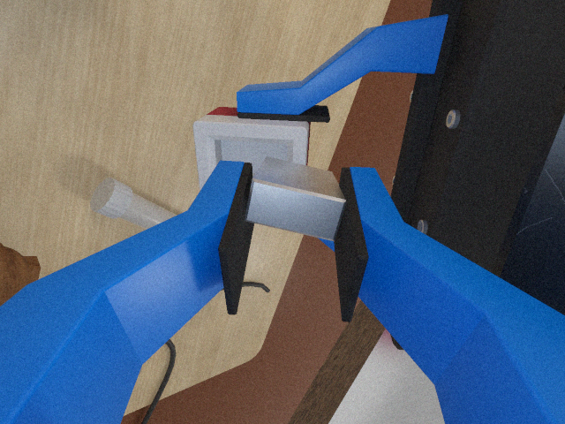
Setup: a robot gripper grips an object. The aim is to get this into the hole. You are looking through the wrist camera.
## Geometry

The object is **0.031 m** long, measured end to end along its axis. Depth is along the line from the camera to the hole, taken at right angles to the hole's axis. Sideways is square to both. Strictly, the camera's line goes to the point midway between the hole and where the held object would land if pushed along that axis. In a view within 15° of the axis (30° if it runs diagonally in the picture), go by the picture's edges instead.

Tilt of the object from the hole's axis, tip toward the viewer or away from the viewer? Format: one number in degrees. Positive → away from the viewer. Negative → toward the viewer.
11
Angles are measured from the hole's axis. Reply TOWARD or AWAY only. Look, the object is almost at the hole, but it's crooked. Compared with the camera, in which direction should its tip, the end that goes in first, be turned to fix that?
TOWARD
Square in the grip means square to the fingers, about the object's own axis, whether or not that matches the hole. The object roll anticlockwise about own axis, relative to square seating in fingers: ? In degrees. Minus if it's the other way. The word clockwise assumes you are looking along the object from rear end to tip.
-10
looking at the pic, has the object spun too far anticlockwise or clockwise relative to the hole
clockwise
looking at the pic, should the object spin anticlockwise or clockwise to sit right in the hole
anticlockwise
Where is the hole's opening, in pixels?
(249, 163)
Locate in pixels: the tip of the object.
(295, 178)
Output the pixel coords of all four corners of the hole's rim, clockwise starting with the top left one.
(212, 141), (286, 146), (285, 185), (215, 179)
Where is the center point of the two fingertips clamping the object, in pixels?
(294, 196)
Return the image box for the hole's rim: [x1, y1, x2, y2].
[212, 141, 286, 185]
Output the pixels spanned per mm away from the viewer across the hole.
2.9
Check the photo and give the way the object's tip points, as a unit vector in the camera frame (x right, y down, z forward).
[0.05, -0.32, 0.95]
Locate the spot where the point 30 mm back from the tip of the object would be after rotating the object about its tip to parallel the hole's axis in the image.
(283, 232)
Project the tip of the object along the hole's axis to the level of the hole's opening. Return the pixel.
(296, 172)
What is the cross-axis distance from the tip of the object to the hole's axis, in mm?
15.1 mm
